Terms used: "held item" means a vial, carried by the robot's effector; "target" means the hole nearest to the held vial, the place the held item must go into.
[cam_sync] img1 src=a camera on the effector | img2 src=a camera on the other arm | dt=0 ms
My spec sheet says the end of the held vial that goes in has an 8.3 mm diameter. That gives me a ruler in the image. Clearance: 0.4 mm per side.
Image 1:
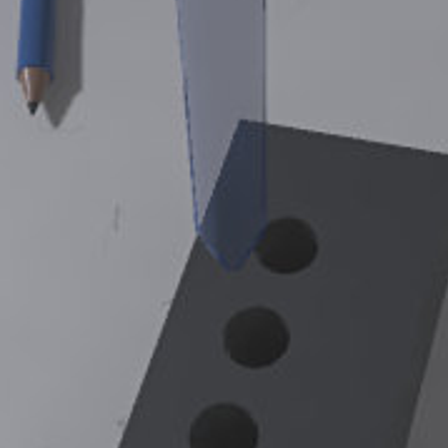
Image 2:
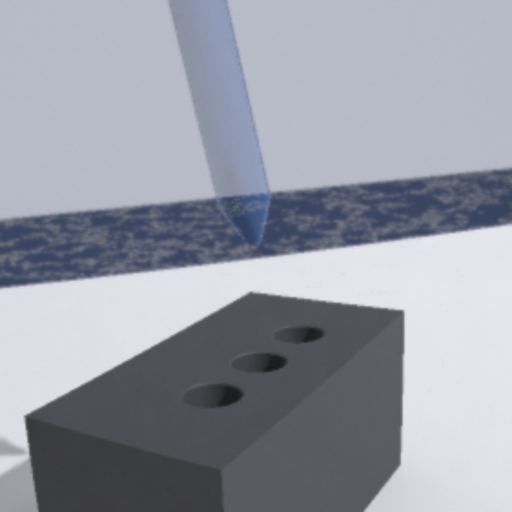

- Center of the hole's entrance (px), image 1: (257, 336)
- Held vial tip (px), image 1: (232, 265)
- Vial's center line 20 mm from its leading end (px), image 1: (227, 143)
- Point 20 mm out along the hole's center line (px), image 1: (234, 273)
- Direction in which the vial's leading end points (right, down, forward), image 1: [0.04, 0.63, 0.77]
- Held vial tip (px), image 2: (254, 243)
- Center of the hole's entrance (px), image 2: (258, 361)
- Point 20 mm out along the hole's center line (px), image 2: (254, 245)
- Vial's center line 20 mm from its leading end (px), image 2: (226, 126)
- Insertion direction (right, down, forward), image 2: [0.04, 0.98, 0.18]
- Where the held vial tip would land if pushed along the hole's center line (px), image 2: (258, 363)
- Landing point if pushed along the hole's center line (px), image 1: (256, 331)
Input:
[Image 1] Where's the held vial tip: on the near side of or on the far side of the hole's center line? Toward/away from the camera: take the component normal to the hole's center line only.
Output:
Far side
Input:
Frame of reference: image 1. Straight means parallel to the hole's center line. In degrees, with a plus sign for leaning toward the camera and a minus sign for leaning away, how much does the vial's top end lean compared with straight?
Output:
-10°
